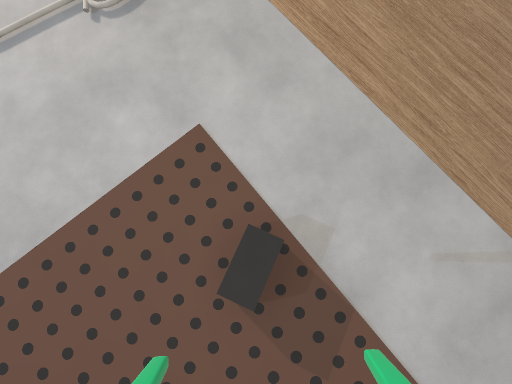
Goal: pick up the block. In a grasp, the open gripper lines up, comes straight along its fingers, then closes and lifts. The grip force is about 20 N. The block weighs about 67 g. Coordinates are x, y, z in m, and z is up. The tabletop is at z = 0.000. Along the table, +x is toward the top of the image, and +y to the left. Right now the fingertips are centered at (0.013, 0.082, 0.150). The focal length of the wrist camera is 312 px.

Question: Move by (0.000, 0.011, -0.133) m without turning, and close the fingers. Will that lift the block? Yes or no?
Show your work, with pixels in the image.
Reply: Open fingertips: (201, 309) and (300, 305)
Their height above the table: 0.016 m
Way in: clear.
The fingers overlap it by 0.010 m from their tips.
They meet a corner or a slope.
That's too steep for friction to hold.
Answer: No
